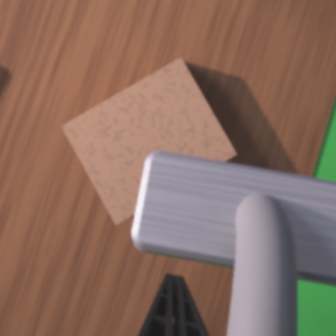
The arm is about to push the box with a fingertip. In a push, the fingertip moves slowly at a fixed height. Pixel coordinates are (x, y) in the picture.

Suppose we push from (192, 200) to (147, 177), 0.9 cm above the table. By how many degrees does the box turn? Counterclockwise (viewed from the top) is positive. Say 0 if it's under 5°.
-22
